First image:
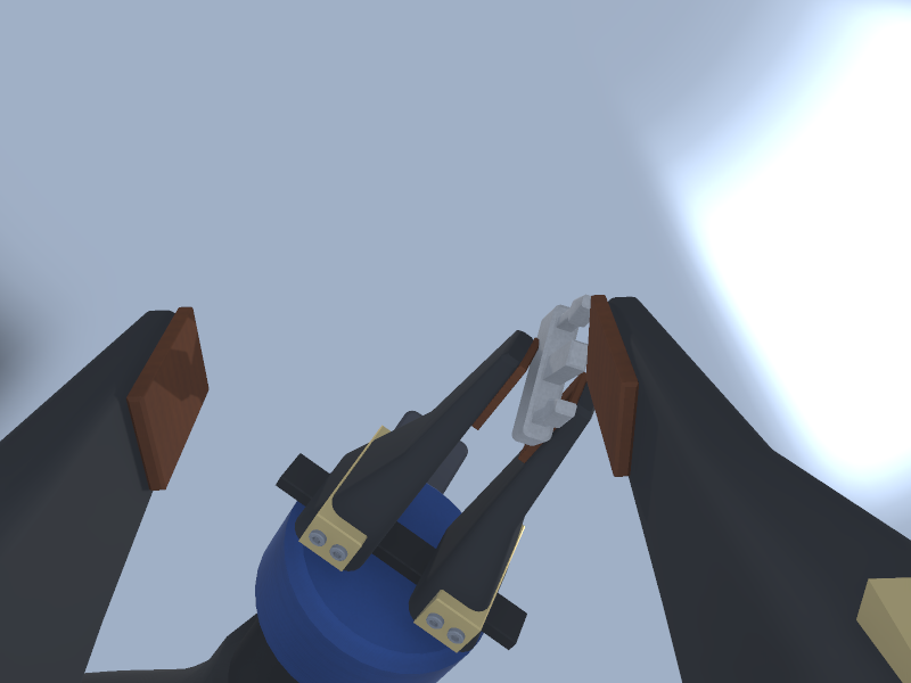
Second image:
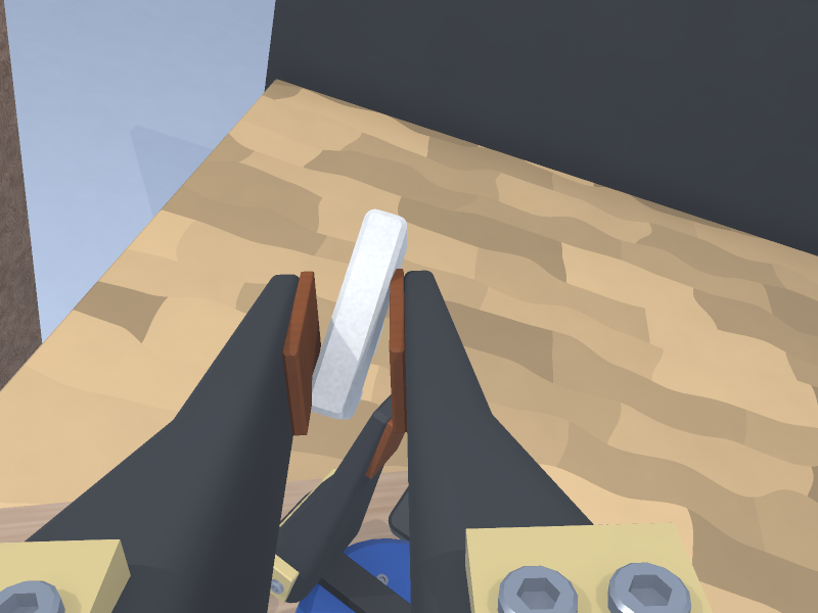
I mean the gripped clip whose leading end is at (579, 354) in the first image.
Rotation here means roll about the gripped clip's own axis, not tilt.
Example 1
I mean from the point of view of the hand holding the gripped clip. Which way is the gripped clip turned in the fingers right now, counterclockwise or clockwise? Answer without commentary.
clockwise
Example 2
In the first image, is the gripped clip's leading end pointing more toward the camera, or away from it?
toward
